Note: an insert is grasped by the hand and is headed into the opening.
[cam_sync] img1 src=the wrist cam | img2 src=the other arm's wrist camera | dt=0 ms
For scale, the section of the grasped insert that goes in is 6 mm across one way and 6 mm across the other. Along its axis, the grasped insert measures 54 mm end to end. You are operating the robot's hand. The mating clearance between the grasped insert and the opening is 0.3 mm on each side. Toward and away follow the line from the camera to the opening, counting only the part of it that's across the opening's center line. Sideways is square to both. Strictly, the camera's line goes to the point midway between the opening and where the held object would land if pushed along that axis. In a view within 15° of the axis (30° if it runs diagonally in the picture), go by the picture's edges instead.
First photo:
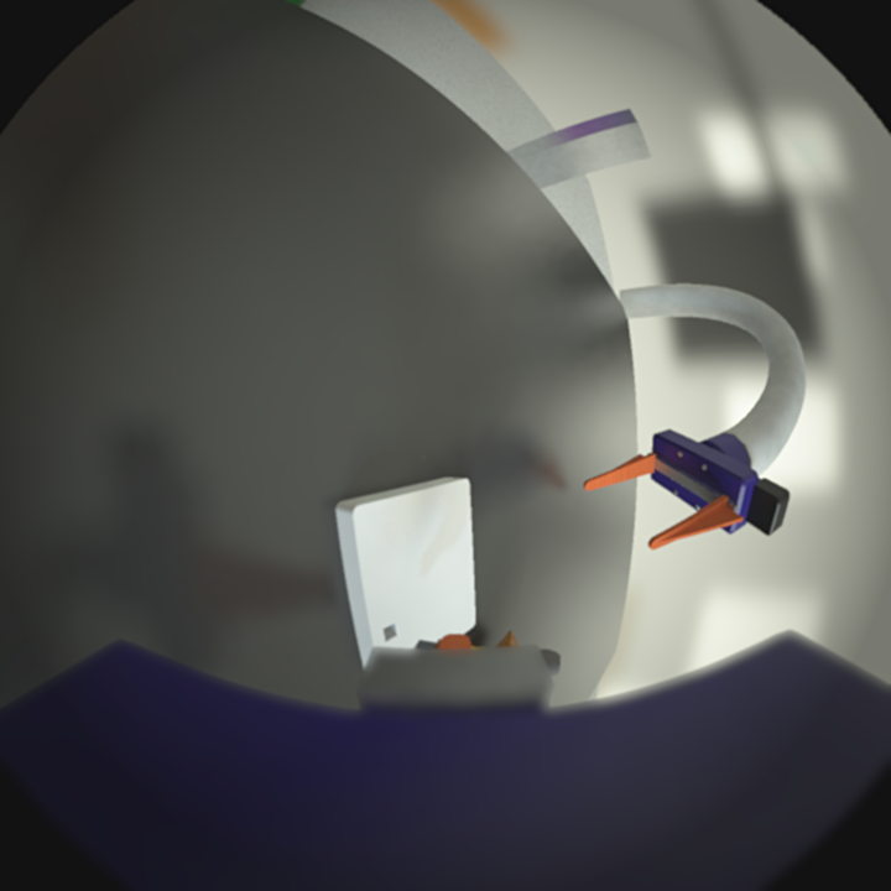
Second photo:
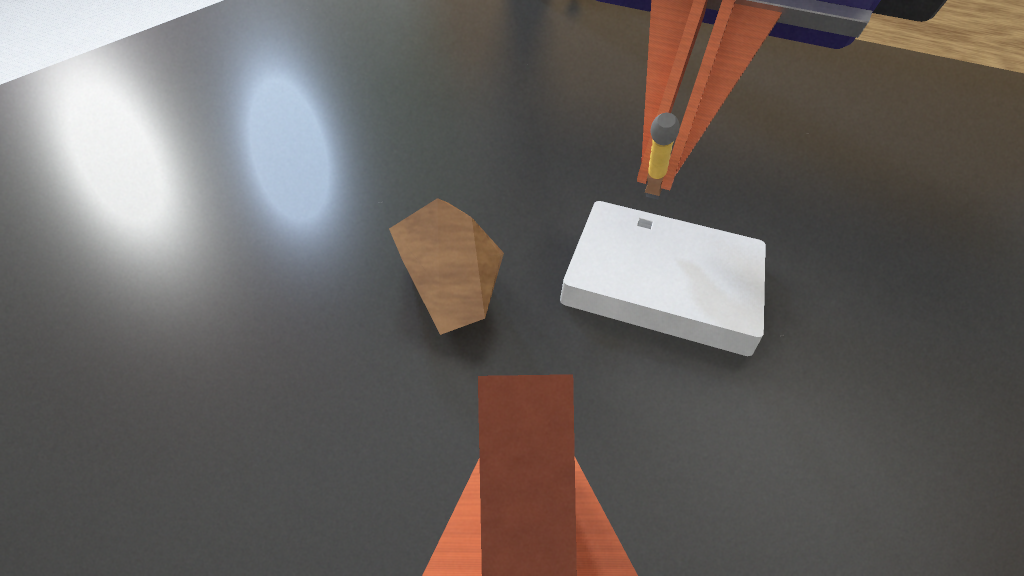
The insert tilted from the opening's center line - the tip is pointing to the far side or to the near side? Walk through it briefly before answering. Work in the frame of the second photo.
If it were straight, the insert would be seen about 58° from end-on
It's seen about 32° from end-on
Its back end leans 58 - 32 = 26° to the near side, so its tip points to the far side
Final answer: Far side

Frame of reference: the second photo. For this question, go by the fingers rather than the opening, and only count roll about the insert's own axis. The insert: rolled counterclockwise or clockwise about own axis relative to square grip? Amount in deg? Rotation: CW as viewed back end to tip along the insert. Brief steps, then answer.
Across its tip, its midline runs from [647, 191] to [660, 194]
Square in the fingers, that would run from [647, 191] to [660, 194]
So it's rolled about 0°
Final answer: 0°

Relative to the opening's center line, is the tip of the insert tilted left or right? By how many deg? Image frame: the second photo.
Right, 3°

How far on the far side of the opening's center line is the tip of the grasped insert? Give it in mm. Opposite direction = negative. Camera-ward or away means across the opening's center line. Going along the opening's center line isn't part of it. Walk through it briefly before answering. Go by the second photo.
The second photo: tip at [653, 193], opening at [645, 223]
The first photo: tip at [416, 649], opening at [390, 632]
Let g be the gap along the axis, d the offset away from the second photo's camera, and s the offset to the right in the second photo
s ≈ 0.0 mm
In the second photo it looks 14.7 mm out along the axis: 0.82 g + 0.58 d = 14.7
In the first photo it looks 12.0 mm out along the axis: 0.74 g - 0.44 d - 0.51 s = 12.0
Solving: g = 17.0 mm, d = 1.3 mm
Final answer: 1.3

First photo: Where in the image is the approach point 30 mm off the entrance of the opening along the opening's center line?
[444, 660]

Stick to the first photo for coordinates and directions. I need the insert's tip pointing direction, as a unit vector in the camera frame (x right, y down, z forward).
[-0.97, -0.01, 0.26]

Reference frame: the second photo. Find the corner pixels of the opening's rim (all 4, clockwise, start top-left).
[639, 218], [652, 221], [650, 229], [637, 225]

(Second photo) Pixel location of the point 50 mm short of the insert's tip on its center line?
[665, 126]

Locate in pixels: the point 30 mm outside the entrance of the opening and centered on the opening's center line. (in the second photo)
[660, 170]

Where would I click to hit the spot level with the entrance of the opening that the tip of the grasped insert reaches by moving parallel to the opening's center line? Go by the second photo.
[645, 221]

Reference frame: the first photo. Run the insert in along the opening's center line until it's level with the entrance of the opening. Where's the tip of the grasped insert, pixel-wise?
[388, 633]
